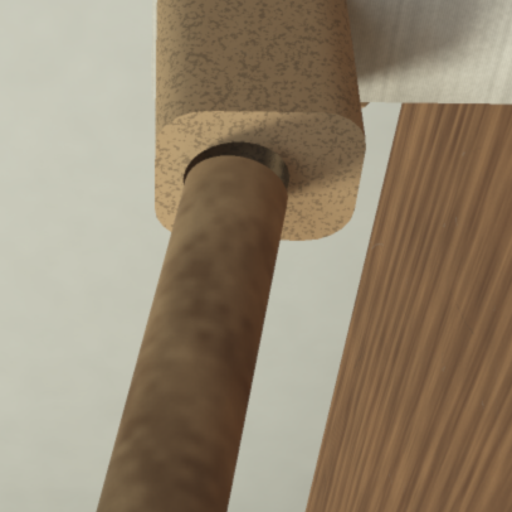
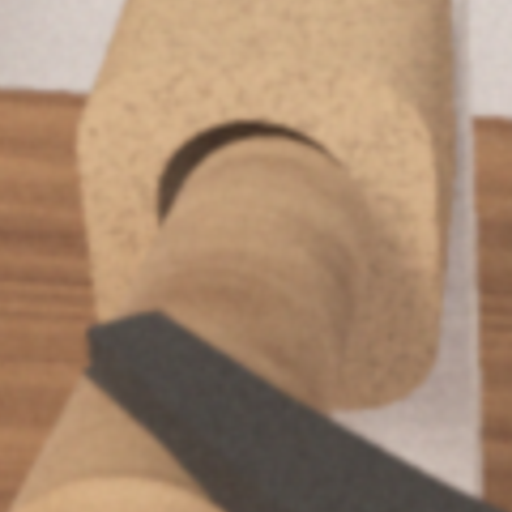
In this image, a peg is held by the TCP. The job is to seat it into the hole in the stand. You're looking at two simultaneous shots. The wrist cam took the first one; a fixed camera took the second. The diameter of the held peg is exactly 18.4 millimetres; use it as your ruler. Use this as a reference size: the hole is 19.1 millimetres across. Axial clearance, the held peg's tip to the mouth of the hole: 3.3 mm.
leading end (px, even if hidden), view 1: (237, 185)
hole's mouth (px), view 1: (236, 180)
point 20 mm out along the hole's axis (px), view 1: (240, 265)
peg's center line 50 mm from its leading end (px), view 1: (183, 418)
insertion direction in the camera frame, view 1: [0.00, -0.77, 0.64]
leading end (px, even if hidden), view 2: (277, 228)
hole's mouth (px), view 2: (258, 211)
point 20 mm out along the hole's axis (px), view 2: (235, 313)
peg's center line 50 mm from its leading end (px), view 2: (208, 404)
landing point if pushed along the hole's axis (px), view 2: (280, 212)
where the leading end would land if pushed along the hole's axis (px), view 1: (237, 172)
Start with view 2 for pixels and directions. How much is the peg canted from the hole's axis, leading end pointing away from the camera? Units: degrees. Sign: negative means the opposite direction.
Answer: 11
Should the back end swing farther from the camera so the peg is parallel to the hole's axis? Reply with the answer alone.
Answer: yes
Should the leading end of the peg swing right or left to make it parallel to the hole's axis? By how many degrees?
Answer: left, 3°
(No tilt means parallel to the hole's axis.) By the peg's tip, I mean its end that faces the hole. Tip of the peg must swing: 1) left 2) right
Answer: 1
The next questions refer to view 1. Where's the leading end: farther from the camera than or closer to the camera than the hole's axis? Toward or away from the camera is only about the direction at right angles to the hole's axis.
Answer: closer
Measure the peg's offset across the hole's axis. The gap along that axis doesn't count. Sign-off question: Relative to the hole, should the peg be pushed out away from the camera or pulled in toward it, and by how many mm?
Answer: Out away from the camera, 2.0 mm
